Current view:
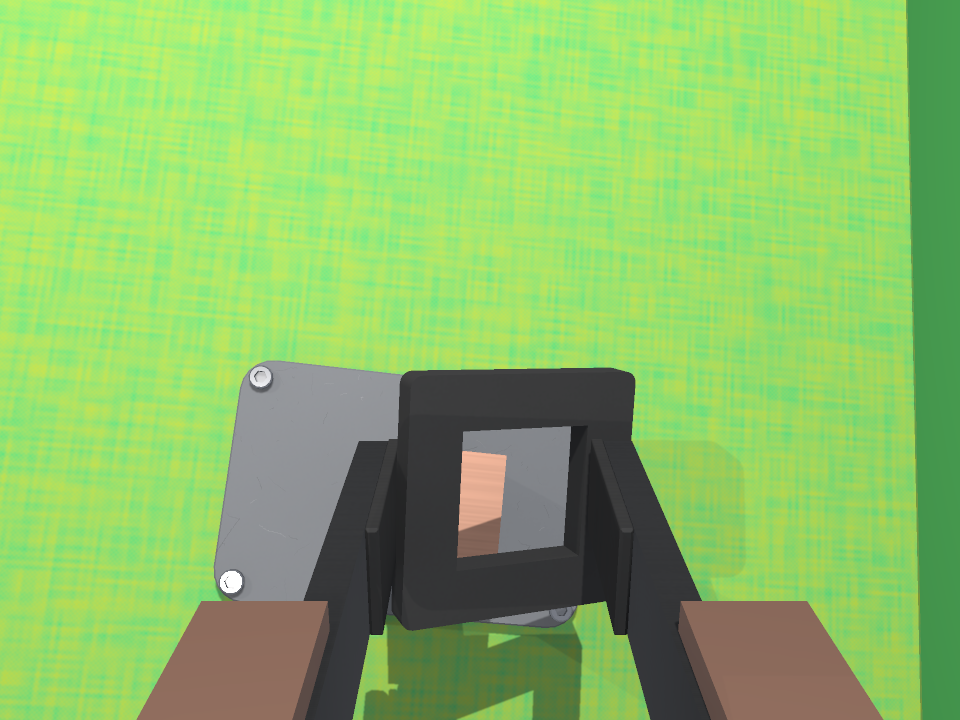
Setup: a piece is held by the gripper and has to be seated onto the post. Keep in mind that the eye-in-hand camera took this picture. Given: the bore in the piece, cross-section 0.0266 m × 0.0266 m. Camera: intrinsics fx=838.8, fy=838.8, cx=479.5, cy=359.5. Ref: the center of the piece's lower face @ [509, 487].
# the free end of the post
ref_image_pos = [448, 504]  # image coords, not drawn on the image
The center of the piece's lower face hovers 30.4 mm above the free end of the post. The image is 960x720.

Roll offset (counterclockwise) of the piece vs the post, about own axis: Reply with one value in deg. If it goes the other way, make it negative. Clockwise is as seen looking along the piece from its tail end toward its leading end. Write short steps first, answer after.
Across its leading end, its midline runs from [502, 602] to [516, 368]
Matched to the post, that would run from [489, 603] to [530, 369]
So it's rolled about 7° counterclockwise
=> +7
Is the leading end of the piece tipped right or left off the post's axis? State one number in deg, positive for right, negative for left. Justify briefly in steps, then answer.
Leading end at [509, 487]
10 mm back along its center line: [533, 502]
If it were straight, that would be at [518, 486]
The difference has a component of 15.8 px right
At about 5.27 px/mm, that's 15.8 / 5.27 = 3.0 mm
Its tail end leans asin(3.0 / 10) = 17° that way, so its leading end points left
=> -17
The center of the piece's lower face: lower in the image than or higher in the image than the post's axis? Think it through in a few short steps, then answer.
Leading end at [509, 487], post at [448, 504]
Gap along the axis ≈ 30.4 mm
Pushed straight on, it lands at [488, 489]
Its miss has a component of 14.6 px up in the image
Scale that way ≈ 4.36 px/mm
Offset = 14.6 / 4.36 = 3.3 mm
=> higher
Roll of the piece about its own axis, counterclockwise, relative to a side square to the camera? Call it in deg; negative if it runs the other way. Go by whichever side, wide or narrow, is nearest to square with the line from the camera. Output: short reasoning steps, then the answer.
Across its leading end, its midline runs from [502, 602] to [516, 368]
Square to the camera, that would run from [445, 593] to [570, 385]
So it's rolled about 32° counterclockwise
=> +32
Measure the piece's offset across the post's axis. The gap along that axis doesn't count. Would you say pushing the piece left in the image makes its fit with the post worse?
No
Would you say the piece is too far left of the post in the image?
No
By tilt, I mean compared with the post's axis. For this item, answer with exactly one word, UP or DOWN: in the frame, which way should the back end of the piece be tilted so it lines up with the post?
UP
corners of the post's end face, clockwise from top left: [400, 444], [506, 455], [496, 564], [388, 554]
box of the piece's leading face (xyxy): [390, 367, 618, 618]
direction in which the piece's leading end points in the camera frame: [-0.41, -0.14, 0.90]
